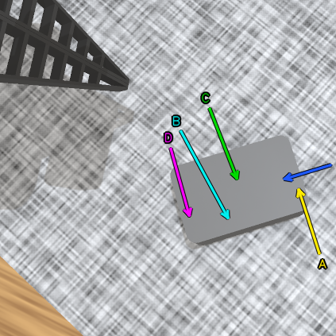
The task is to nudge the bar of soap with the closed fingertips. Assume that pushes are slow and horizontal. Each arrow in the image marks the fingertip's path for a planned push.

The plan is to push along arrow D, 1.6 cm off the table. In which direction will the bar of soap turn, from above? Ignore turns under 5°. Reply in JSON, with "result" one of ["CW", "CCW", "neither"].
{"result": "CCW"}
